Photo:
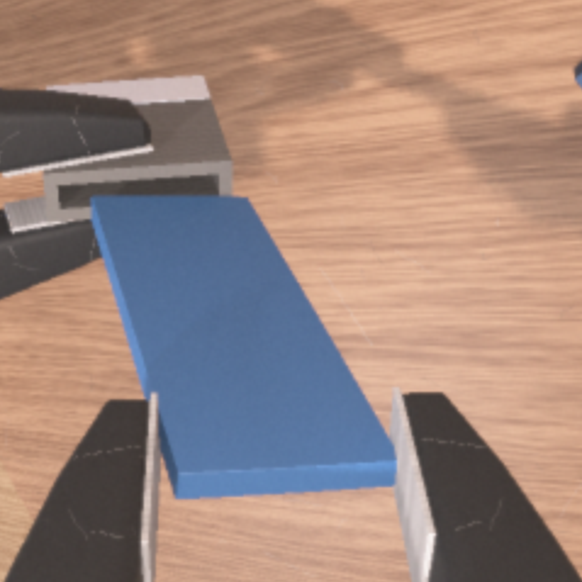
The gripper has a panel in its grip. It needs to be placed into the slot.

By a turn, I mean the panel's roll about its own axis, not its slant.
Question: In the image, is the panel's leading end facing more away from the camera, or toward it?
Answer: away
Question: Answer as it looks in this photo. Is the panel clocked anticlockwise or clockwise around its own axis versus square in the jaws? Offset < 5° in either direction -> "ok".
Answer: clockwise
